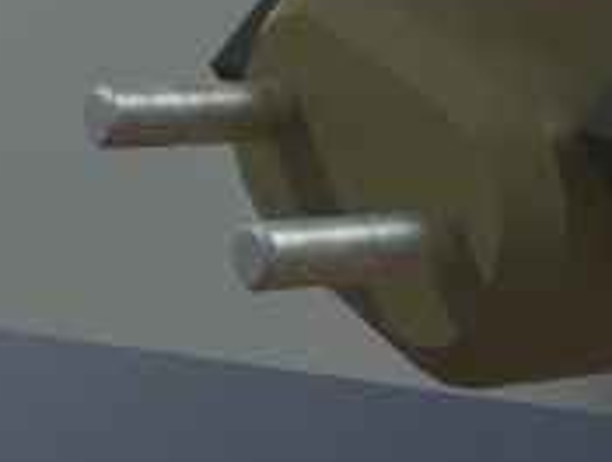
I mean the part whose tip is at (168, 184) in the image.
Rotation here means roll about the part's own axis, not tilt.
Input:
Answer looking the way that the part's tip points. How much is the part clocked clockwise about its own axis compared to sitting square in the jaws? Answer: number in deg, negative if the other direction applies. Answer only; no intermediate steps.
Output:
-20
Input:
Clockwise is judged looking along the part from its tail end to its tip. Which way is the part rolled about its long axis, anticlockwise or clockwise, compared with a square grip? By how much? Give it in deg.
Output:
anticlockwise, 20°
